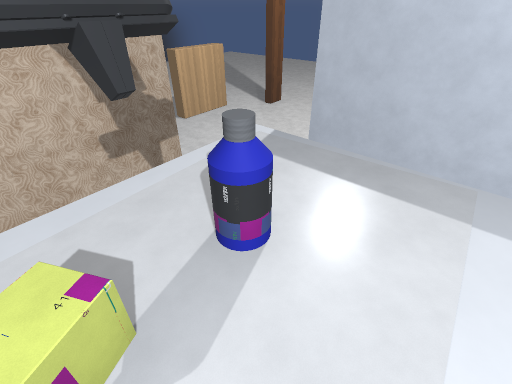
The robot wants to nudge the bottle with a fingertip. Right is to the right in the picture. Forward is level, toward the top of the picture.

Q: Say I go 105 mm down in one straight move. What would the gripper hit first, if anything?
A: Nothing
